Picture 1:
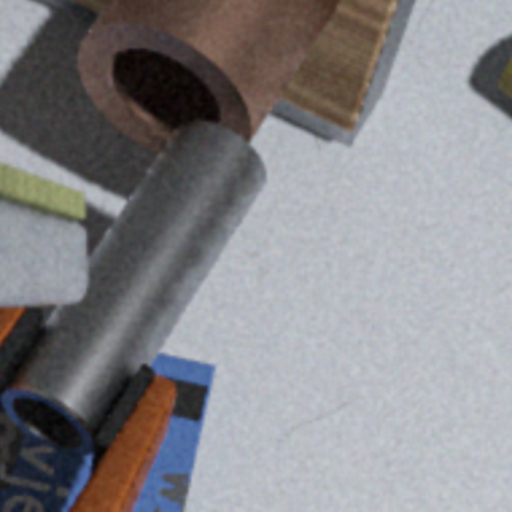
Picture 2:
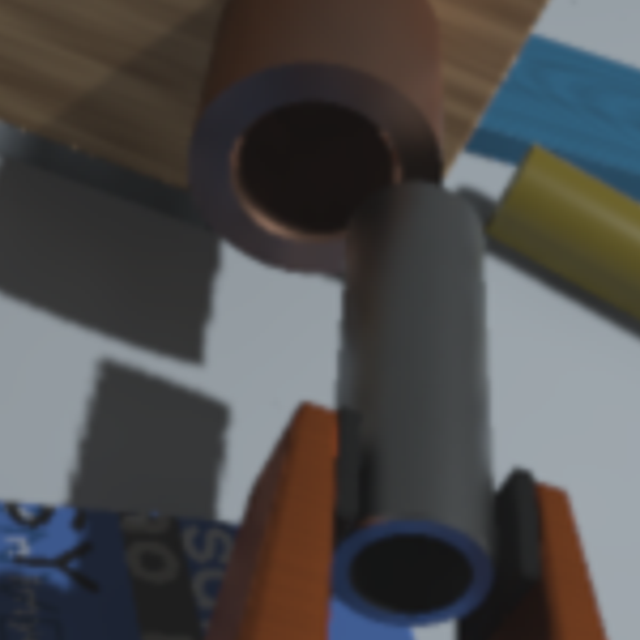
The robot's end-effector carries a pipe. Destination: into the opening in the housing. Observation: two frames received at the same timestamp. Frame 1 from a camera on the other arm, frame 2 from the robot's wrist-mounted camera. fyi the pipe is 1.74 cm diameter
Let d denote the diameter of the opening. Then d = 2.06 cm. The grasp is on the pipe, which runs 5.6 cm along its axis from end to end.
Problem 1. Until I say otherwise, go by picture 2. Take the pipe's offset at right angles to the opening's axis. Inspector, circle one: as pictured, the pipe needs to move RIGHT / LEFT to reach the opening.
Left
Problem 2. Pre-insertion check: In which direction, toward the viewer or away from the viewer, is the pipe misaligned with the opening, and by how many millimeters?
Away from the viewer, 4.7 mm
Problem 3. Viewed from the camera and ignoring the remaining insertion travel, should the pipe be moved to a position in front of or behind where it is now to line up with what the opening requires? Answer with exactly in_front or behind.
in_front
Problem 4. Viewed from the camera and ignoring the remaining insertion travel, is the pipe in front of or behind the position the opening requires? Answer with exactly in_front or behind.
behind
